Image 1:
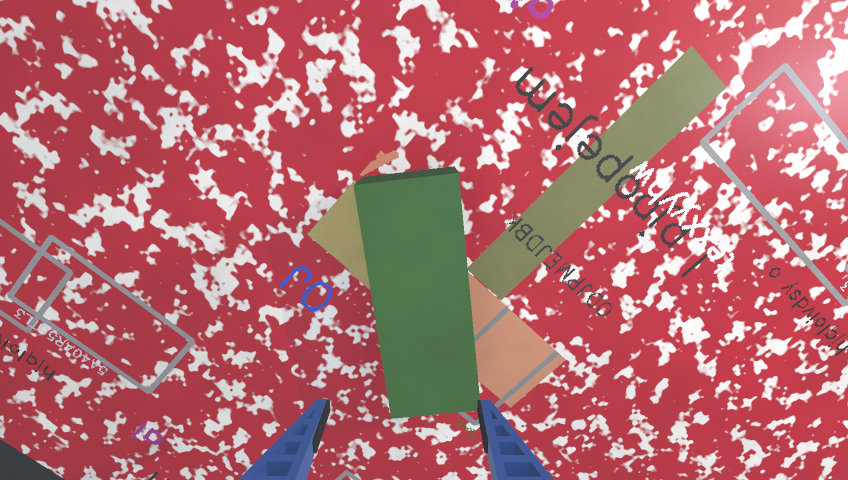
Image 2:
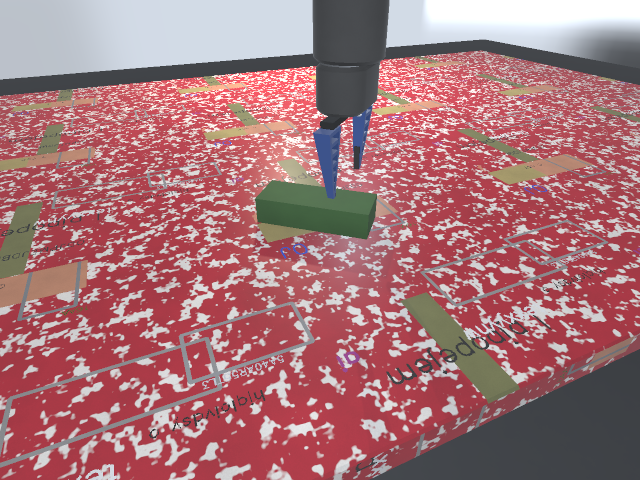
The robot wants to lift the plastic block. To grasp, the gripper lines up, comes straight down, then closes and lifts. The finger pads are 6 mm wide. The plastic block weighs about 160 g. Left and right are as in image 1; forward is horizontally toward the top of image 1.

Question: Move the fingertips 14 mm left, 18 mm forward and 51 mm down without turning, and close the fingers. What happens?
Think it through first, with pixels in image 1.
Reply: Open fingertips: (322, 316) and (441, 317)
Their height above the table: 7 mm
Way in: a finger hits the plastic block at (445, 332).
Answer: A finger hits the plastic block on the way in.

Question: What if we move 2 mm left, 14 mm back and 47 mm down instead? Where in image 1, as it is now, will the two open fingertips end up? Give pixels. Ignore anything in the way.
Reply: (346, 372) and (463, 372)

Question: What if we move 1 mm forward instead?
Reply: (330, 402) and (477, 403)

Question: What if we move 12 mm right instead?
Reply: (357, 405) and (504, 405)

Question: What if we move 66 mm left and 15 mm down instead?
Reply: (201, 384) and (337, 384)

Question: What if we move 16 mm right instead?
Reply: (366, 405) and (513, 405)

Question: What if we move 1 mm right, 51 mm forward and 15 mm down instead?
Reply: (332, 286) and (478, 286)

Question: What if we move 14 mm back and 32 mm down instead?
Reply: (345, 387) and (469, 387)
